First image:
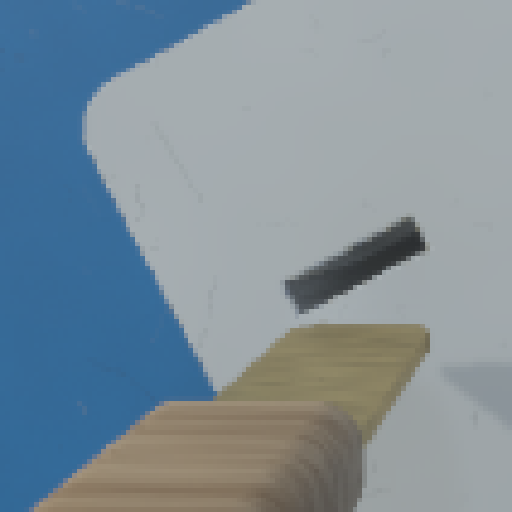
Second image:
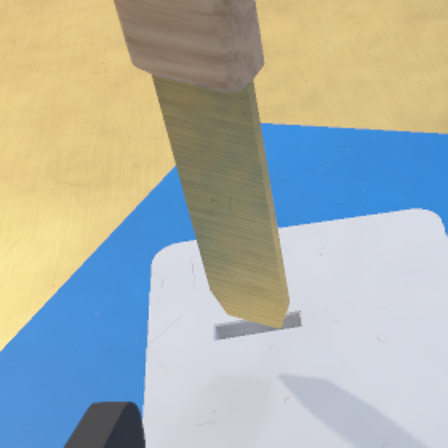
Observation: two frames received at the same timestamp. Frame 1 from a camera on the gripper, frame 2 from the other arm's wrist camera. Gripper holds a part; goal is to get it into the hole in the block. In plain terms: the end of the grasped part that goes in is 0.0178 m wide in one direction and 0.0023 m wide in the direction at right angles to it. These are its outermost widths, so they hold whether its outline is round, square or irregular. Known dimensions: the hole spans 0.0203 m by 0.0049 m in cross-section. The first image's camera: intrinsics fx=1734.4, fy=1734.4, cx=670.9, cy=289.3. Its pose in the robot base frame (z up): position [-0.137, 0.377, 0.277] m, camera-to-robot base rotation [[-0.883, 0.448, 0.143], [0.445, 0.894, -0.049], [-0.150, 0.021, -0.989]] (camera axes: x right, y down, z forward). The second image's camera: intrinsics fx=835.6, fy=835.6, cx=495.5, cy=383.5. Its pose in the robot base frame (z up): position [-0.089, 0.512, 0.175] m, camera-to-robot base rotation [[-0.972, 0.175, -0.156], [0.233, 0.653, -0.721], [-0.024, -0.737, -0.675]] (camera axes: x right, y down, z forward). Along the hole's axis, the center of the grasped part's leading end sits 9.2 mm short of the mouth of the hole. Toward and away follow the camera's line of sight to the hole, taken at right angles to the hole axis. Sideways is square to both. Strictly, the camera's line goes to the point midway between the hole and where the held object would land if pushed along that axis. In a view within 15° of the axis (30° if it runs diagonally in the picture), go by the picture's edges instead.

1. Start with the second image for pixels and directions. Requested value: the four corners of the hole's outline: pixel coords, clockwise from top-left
[215, 325], [299, 311], [301, 325], [215, 339]

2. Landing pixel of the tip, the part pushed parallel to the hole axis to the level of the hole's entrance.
[263, 348]

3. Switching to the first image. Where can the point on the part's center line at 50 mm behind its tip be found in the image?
[287, 422]

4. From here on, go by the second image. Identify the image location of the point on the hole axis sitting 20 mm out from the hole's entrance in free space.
[239, 260]

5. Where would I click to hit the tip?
[255, 320]

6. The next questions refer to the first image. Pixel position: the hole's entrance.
[355, 266]

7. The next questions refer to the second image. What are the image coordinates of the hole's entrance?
[258, 325]

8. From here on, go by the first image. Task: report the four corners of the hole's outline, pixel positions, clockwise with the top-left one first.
[283, 284], [411, 216], [428, 249], [300, 315]

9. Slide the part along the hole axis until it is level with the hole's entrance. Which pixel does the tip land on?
[389, 318]

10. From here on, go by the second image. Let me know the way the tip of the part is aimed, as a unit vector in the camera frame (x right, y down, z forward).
[-0.09, 0.60, 0.80]

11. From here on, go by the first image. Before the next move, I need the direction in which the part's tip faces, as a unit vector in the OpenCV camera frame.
[0.00, -0.17, 0.98]

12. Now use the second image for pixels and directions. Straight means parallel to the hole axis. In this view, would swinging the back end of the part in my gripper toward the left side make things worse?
No

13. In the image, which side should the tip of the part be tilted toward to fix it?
Right

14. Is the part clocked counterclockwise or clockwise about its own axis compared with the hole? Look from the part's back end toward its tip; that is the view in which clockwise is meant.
Clockwise

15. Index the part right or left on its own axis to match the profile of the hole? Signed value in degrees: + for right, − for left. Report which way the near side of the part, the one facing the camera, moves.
28.2

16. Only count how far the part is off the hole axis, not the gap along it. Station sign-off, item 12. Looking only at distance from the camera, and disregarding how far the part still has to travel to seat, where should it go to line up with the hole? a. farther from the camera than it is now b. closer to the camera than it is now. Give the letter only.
a

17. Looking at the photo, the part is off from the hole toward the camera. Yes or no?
Yes

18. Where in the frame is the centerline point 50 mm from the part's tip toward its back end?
[215, 137]

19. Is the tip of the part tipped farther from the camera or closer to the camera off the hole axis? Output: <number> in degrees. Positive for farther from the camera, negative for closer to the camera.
6.8

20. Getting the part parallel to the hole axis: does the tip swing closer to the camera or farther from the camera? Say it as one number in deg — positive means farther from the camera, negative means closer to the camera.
-6.8

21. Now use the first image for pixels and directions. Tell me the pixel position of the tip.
[370, 327]

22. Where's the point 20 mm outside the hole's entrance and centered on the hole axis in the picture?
[309, 281]

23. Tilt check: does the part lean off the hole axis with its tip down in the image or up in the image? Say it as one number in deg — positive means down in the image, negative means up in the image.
-5.9
